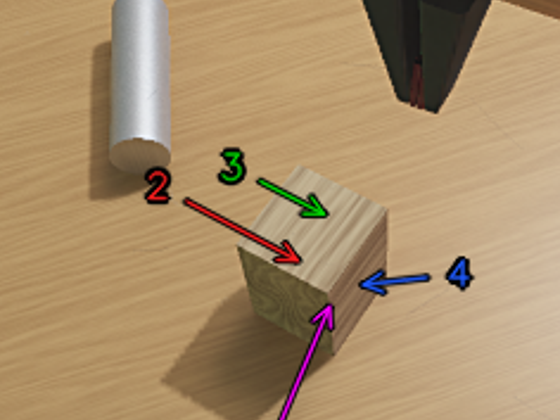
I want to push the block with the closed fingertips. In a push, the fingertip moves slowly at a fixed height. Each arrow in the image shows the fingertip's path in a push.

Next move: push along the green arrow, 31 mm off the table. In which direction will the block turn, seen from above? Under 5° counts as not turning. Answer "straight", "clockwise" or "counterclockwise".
clockwise
